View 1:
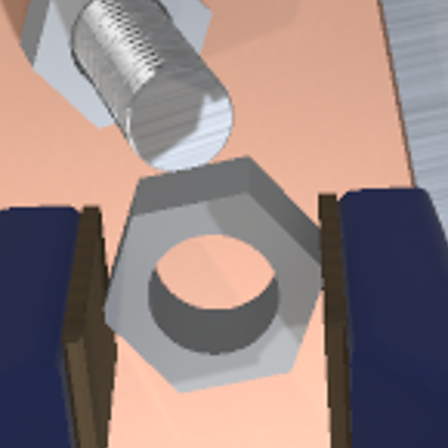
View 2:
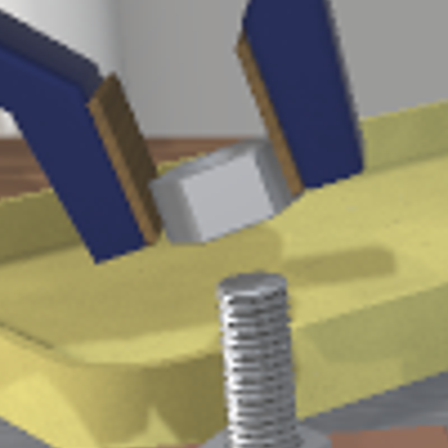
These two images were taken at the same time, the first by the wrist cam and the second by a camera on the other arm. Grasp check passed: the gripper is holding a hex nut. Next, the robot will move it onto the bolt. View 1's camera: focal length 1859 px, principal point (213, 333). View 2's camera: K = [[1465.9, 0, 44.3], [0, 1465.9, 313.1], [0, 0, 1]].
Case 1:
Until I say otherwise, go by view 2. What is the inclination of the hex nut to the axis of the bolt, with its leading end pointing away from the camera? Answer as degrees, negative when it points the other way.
-4
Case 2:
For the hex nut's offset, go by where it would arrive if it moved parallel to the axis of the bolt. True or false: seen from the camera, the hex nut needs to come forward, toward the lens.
False
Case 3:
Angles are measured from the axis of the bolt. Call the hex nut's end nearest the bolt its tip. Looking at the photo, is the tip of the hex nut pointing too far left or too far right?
It's pointing too far right.
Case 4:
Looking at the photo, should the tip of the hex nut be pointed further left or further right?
It should be pointed further left.
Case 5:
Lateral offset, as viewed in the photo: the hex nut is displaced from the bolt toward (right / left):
Left
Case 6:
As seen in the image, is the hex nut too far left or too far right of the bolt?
Too far left
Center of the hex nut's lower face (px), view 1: (216, 253)
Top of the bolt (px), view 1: (181, 122)
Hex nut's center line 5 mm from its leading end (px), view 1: (214, 284)
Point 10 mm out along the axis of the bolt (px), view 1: (218, 173)
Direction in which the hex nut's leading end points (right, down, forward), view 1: [0.03, -0.44, 0.90]
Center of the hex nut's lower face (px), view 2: (237, 220)
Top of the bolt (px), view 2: (251, 281)
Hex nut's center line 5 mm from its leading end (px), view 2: (220, 175)
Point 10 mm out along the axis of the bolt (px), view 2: (244, 191)
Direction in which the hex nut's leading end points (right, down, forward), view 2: [0.37, 0.91, 0.17]
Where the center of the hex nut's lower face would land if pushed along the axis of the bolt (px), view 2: (244, 298)
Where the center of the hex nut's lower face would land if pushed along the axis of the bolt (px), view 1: (185, 206)
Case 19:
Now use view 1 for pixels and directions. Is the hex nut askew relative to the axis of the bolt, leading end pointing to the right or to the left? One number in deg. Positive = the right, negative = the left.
16
